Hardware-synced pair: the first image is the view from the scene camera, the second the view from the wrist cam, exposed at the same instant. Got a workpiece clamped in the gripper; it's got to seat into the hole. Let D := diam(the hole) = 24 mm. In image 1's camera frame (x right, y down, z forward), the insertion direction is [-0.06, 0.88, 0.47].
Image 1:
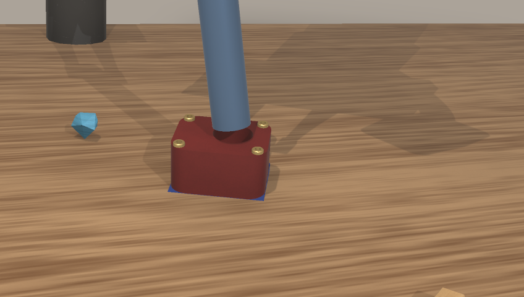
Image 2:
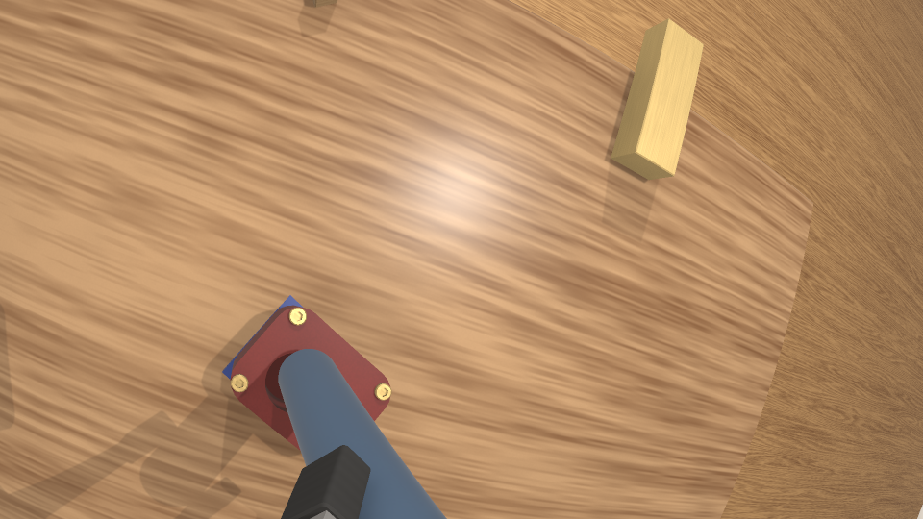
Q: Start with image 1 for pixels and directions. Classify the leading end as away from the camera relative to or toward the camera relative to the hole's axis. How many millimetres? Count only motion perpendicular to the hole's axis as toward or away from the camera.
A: toward, 5.2 mm
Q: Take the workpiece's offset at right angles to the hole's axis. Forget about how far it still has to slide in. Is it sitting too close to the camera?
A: Yes
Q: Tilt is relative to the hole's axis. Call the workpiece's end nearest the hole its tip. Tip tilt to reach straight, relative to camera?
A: 8° away from the camera.
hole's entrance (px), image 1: [232, 133]
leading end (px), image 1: [231, 124]
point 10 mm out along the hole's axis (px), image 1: [233, 118]
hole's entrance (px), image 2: [296, 383]
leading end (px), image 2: [308, 377]
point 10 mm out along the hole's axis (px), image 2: [298, 388]
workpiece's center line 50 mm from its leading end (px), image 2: [337, 437]
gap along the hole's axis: 8.5 mm
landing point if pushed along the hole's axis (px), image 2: [305, 374]
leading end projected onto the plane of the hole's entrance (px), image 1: [231, 137]
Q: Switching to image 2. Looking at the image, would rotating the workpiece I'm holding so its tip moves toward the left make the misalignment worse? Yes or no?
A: Yes
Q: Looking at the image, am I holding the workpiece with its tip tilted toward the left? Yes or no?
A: Yes
